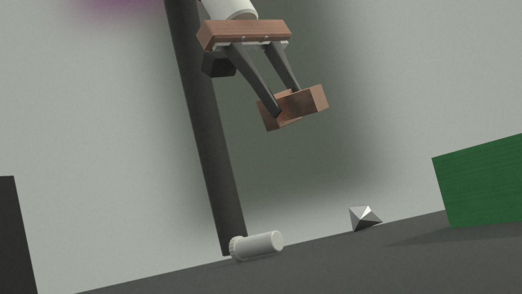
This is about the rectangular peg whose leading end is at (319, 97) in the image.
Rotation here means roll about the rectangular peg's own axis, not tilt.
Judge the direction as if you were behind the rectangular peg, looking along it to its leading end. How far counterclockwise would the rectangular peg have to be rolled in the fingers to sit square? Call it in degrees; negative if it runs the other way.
12
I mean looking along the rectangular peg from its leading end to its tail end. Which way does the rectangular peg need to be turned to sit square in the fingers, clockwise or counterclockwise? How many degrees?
12° clockwise
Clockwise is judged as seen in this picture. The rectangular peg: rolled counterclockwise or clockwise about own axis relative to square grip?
counterclockwise
